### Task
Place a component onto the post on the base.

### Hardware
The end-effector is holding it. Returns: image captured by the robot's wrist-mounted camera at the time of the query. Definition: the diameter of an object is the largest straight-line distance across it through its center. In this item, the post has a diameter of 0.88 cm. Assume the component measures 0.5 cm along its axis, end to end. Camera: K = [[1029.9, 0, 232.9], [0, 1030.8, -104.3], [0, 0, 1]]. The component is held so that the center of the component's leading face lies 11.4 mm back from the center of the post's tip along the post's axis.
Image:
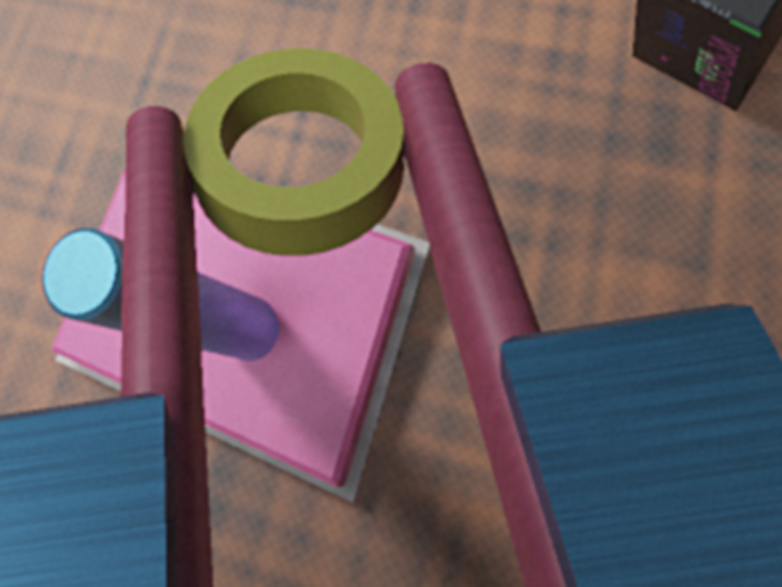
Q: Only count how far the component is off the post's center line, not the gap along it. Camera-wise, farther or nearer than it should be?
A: Nearer
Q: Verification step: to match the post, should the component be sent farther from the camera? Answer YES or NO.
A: YES
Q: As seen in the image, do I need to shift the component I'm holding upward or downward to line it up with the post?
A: downward
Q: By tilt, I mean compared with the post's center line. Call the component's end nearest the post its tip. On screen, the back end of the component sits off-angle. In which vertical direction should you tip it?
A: Down
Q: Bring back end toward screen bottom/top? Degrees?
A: Toward screen bottom, 27°
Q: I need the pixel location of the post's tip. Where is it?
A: [79, 272]
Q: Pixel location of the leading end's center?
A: [297, 166]
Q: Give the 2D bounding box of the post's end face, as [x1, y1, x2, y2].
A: [45, 232, 114, 313]
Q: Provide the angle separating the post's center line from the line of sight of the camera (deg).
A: 27
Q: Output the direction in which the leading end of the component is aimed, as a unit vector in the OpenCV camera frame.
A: [0.13, 0.80, 0.59]
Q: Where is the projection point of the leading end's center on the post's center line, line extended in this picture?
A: [23, 253]
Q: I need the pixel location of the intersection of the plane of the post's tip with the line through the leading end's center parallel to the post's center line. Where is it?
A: [329, 193]
